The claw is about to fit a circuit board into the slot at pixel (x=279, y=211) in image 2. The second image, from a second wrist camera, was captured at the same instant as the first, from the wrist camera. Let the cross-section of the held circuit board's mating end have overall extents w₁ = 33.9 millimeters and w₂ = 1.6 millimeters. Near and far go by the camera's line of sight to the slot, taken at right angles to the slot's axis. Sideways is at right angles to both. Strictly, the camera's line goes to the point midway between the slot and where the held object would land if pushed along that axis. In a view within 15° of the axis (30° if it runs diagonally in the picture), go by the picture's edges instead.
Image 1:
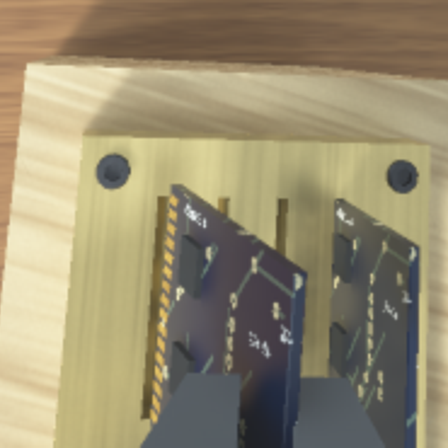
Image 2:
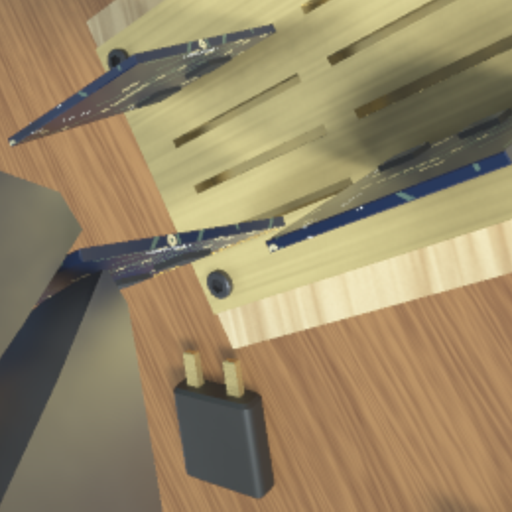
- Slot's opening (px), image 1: (155, 305)
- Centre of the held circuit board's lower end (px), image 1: (165, 302)
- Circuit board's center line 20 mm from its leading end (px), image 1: (209, 352)
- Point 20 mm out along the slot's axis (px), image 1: (164, 342)
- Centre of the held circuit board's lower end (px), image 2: (209, 250)
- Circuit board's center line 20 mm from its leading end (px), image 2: (131, 265)
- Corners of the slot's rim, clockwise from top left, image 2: (214, 232), (350, 176), (355, 186), (218, 241)
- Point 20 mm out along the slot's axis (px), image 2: (221, 247)
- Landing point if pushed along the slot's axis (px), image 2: (261, 219)
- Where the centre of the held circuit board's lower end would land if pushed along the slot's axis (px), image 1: (157, 273)

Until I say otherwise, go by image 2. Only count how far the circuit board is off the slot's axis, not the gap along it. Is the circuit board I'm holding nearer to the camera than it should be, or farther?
It's farther than it should be.

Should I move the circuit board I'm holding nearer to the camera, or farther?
I should move it nearer.

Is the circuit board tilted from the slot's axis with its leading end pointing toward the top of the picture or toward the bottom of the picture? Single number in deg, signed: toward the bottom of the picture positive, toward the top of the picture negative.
12

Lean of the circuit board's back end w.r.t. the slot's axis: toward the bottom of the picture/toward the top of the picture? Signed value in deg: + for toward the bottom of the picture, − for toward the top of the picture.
-12
